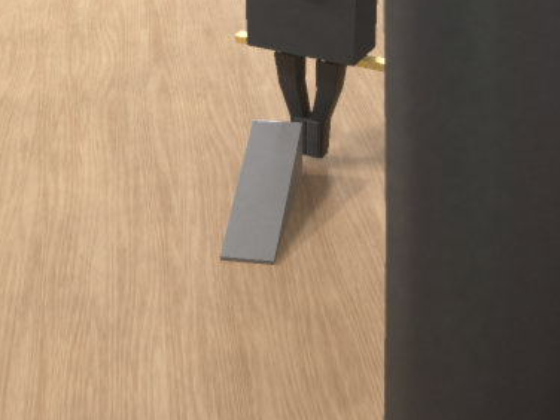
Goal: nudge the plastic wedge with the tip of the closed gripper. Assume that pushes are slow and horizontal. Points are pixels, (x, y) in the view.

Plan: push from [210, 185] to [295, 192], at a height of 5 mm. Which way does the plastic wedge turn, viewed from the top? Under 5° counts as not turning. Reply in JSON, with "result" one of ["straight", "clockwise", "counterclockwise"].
{"result": "clockwise"}
